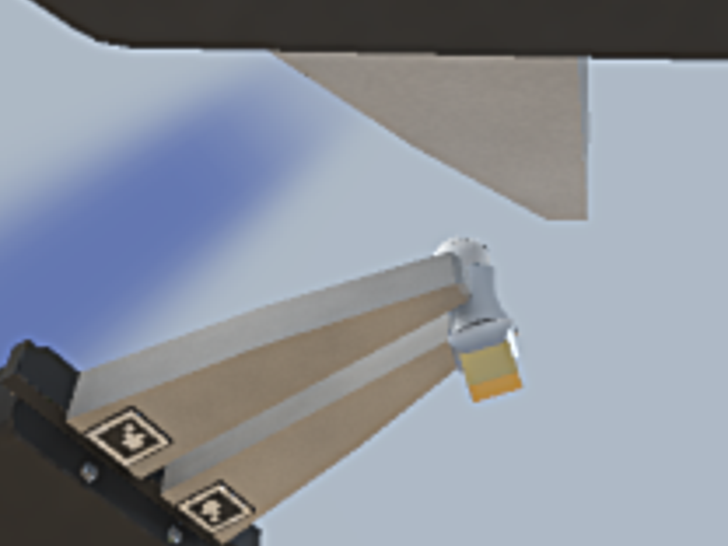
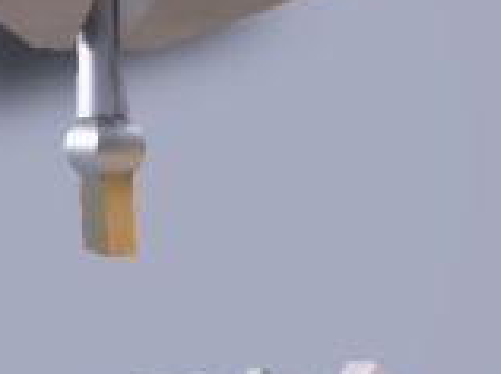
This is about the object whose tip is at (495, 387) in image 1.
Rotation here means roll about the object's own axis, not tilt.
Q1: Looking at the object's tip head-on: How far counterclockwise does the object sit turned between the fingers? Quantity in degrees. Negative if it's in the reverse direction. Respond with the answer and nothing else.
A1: -15.9
